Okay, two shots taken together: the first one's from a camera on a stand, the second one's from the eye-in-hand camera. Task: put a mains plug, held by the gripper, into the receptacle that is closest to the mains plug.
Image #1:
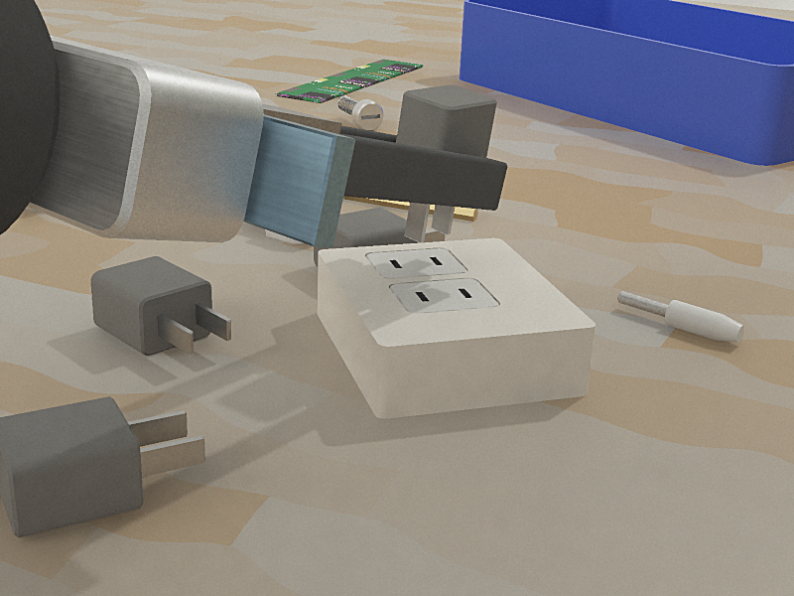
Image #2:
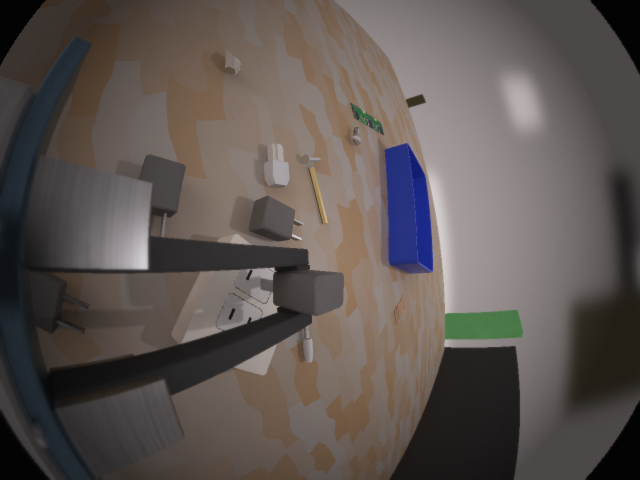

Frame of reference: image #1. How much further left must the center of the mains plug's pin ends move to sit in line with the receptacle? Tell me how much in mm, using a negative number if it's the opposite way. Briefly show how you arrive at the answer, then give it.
Tip at (427, 235), receptacle at (415, 262)
Gap along the axis ≈ 8.2 mm
Pushed straight in, it lands at (425, 261)
Its miss has a component of 10.0 px right
Scale that way ≈ 3.34 px/mm
Offset = 10.0 / 3.34 = 3.0 mm
Final answer: +3.0
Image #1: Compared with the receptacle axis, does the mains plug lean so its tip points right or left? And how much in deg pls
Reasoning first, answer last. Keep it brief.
Tip at (427, 235)
30 mm back along its center line: (443, 138)
If it were straight, that would be at (432, 137)
The difference has a component of 11.1 px right
At about 3.49 px/mm, that's 11.1 / 3.49 = 3.2 mm
Its tail end leans asin(3.2 / 30) = 6° that way, so its tip points left
Final answer: left, 6 degrees
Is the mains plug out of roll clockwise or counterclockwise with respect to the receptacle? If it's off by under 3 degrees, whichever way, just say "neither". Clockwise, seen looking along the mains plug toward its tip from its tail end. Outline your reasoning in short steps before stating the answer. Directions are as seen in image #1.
Across its tip, its midline runs from (419, 232) to (435, 239)
Matched to the receptacle, that would run from (424, 231) to (430, 239)
So it's rolled about 33° counterclockwise
Final answer: counterclockwise
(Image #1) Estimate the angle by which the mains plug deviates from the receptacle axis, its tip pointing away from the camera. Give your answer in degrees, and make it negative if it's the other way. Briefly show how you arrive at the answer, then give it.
If it were straight, the mains plug would be seen about 70° from end-on
It's seen about 70° from end-on
Its tail end leans 70 - 70 = 0°
Final answer: 0
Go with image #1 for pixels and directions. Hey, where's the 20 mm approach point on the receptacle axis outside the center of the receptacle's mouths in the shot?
(419, 198)
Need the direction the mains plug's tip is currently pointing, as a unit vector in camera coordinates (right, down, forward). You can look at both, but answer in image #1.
[-0.15, 0.90, 0.41]
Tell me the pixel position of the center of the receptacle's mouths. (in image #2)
(257, 280)
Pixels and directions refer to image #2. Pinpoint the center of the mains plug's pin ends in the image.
(269, 282)
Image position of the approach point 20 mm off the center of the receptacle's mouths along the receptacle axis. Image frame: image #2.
(278, 281)
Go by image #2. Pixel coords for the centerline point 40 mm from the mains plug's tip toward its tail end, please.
(326, 292)
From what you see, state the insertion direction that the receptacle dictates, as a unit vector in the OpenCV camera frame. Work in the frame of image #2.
[-0.77, 0.11, 0.63]
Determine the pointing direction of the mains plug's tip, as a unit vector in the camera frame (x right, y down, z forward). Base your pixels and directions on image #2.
[-0.81, 0.01, 0.59]
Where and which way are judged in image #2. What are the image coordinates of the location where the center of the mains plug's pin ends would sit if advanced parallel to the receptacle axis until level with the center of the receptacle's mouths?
(261, 282)
